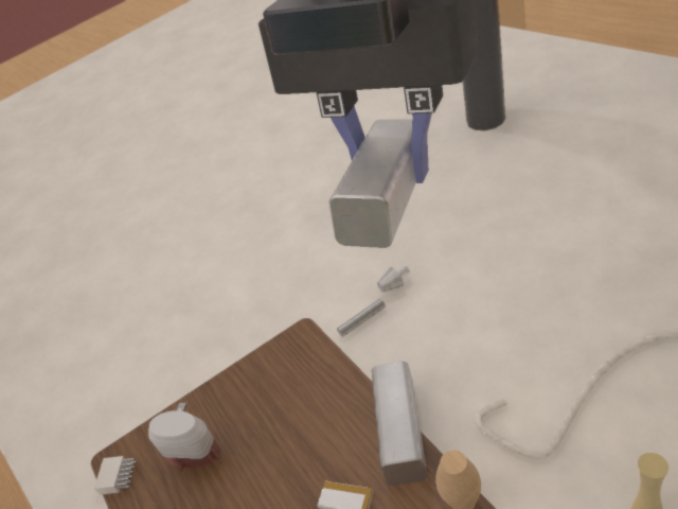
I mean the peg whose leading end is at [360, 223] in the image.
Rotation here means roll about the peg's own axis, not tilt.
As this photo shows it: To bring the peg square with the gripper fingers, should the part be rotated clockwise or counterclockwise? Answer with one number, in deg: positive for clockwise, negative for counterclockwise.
-3
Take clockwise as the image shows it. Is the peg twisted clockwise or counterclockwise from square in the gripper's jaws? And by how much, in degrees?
clockwise, 3 degrees
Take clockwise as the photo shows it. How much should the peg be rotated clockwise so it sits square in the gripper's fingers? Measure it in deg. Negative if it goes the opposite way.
-3
